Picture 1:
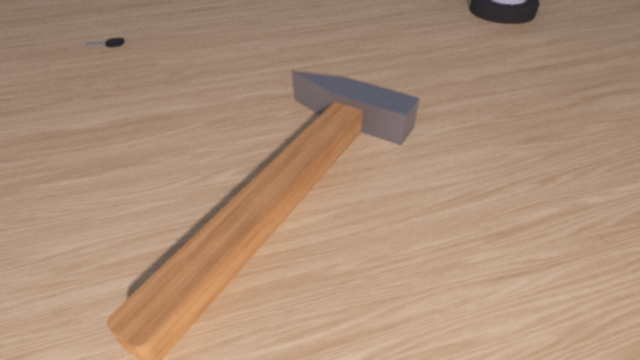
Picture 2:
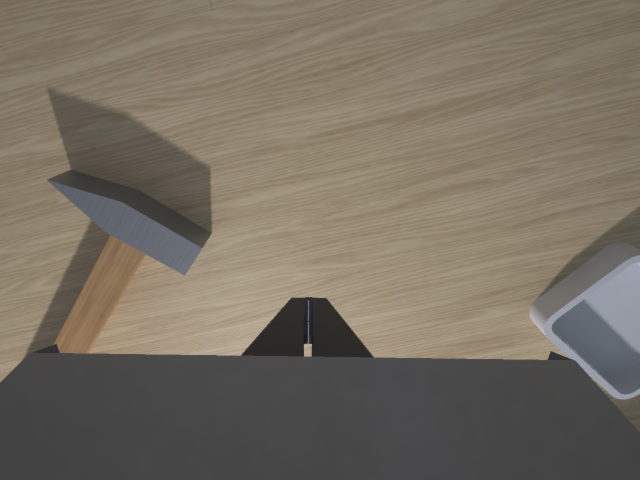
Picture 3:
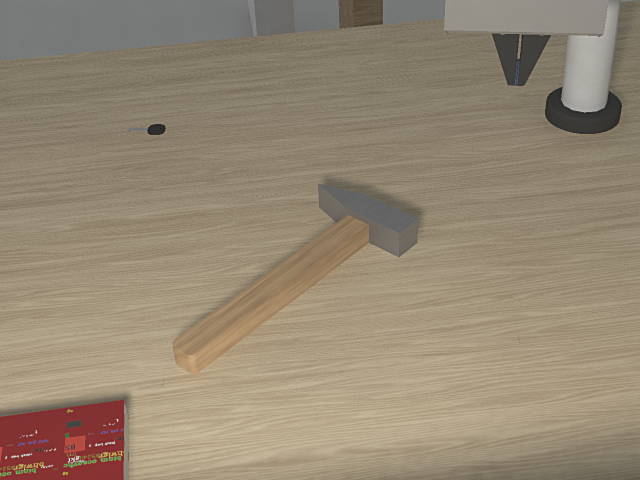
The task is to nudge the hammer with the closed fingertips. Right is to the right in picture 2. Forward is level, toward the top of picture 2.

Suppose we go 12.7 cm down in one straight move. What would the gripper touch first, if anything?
Nothing
